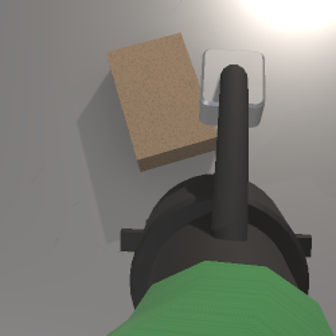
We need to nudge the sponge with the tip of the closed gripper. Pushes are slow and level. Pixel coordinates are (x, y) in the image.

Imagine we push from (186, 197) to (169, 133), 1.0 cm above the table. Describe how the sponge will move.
It slides along with almost no turn.

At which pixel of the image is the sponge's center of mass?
(161, 100)

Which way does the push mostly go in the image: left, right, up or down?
up
